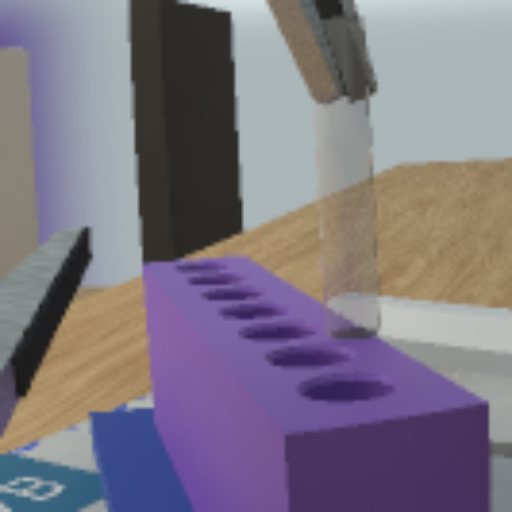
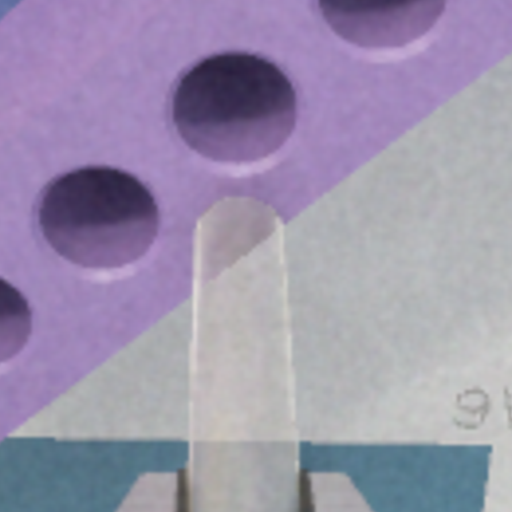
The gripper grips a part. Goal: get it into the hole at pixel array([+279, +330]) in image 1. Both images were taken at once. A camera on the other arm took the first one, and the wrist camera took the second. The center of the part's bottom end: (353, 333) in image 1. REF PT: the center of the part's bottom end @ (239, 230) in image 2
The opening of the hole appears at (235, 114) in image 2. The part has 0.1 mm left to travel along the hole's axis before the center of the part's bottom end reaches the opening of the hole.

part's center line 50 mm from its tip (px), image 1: (339, 76)
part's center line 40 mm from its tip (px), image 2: (242, 441)
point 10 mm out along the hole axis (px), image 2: (235, 155)
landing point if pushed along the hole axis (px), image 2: (239, 229)
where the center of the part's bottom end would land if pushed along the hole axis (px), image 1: (353, 334)
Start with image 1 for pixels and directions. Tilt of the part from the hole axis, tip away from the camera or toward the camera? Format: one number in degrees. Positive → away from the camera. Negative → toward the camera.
0
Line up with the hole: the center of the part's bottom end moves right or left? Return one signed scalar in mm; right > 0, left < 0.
-14.5
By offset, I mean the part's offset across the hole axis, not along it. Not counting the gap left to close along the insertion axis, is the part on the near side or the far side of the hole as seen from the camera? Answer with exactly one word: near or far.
near
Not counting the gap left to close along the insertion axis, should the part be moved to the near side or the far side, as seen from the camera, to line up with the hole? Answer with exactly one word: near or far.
far
